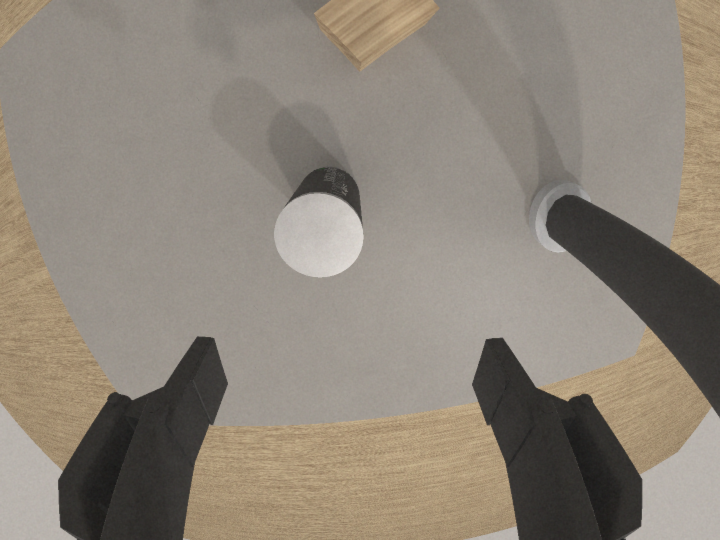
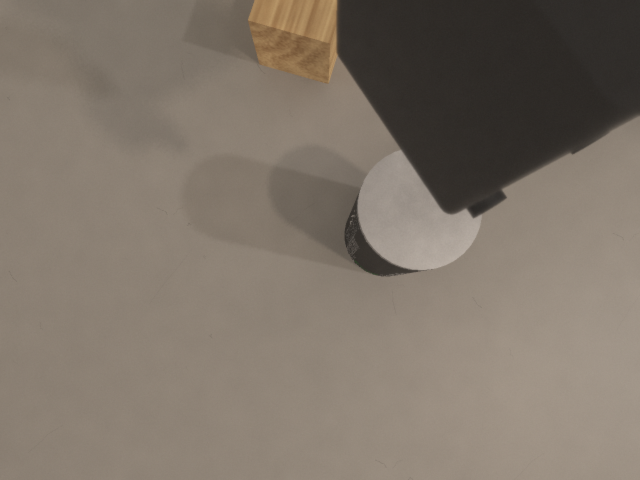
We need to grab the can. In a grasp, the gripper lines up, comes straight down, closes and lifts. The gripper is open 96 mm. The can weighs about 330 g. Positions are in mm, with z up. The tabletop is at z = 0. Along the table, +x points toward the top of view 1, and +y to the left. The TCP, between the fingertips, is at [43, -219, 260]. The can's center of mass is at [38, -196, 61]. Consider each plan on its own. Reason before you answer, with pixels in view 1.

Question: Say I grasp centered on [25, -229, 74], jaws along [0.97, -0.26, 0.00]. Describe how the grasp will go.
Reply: Open fingertips: [348, 278] and [376, 179]
Their height above the table: 74 mm
Way in: clear.
The fingers overlap it by 48 mm from their tips.
They meet a corner or a slope.
That's too steep for friction to hold.
Answer: It slips out as the fingers close.

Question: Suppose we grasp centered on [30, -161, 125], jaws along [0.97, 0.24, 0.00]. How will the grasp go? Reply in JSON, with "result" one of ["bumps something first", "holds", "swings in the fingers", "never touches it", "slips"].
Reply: Open fingertips: [251, 190] and [293, 304]
Their height above the table: 125 mm
Way in: clear.
Between the pads: nothing. They close 3 mm short of it.
Answer: {"result": "never touches it"}

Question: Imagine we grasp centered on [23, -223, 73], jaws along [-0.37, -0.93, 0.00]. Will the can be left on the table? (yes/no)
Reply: Open fingertips: [303, 214] and [403, 251]
Their height above the table: 73 mm
Way in: a finger hits the can at [288, 247].
Answer: yes
